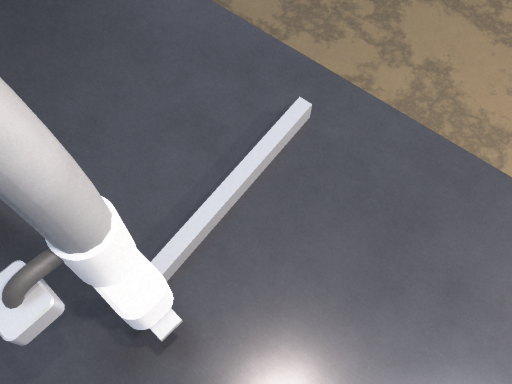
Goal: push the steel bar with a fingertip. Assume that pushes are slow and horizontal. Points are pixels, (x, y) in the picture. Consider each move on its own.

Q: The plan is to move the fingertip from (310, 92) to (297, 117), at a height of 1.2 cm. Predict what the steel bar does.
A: It slides along with almost no turn.

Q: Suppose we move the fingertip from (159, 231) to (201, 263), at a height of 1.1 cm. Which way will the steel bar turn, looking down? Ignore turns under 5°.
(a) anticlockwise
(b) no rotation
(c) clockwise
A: a

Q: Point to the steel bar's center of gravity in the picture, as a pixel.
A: (236, 184)

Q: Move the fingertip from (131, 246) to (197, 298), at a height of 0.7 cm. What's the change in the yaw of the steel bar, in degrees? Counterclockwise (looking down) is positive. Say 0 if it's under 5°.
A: 20

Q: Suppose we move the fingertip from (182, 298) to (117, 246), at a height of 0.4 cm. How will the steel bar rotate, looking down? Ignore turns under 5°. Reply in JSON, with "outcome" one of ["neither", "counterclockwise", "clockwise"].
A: {"outcome": "clockwise"}

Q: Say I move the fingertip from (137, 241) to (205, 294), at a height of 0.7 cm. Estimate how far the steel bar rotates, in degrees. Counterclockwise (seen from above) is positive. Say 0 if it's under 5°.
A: 22

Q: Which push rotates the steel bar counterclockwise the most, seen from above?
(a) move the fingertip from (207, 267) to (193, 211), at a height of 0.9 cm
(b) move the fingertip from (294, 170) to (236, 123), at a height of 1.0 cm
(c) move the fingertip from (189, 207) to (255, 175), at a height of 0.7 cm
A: (b)

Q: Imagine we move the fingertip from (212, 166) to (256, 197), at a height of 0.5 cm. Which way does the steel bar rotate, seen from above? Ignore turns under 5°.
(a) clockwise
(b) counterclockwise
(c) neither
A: a

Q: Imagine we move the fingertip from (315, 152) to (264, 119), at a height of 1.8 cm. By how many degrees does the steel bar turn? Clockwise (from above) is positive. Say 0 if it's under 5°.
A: -15
